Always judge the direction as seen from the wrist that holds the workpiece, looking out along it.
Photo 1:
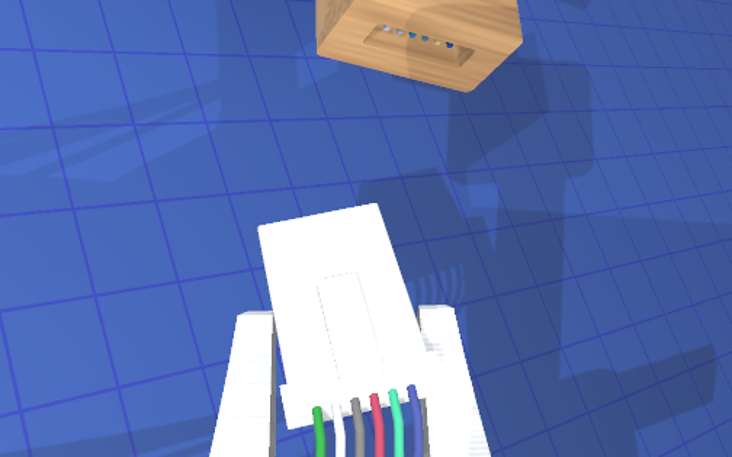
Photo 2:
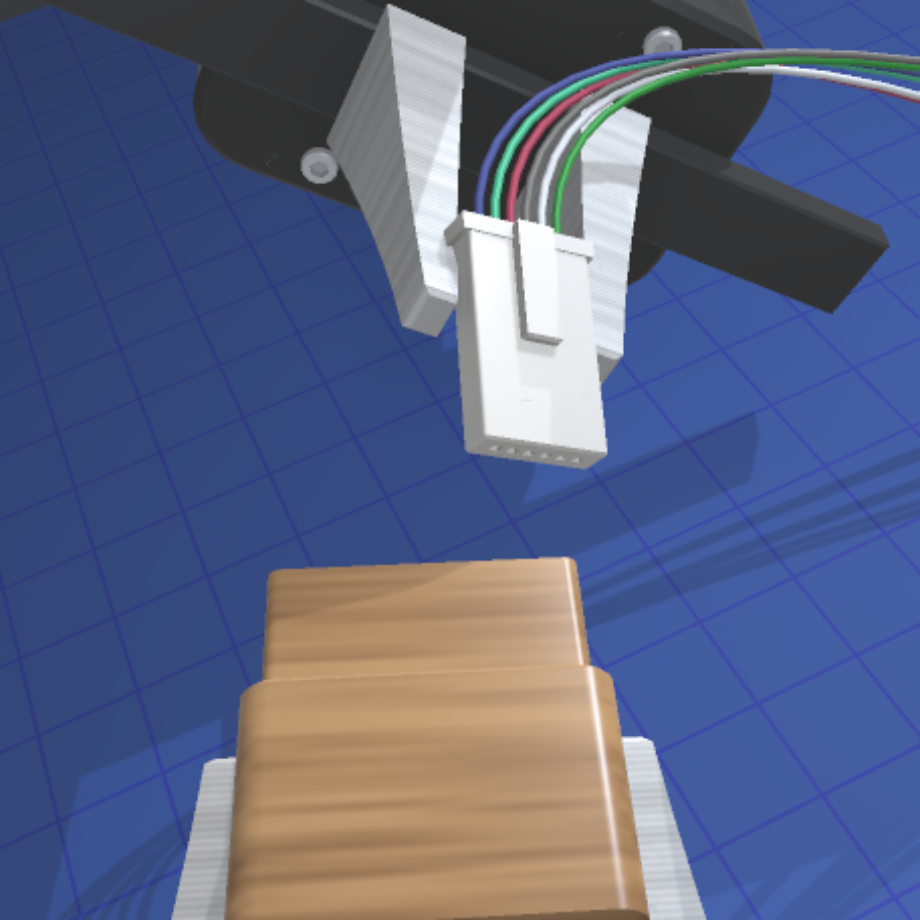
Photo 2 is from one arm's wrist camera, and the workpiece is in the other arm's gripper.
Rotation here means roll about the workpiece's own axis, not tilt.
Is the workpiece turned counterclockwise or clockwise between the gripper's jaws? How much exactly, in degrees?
3° counterclockwise
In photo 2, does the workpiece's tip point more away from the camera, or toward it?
toward
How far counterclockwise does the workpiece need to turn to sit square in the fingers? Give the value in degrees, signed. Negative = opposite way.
-3
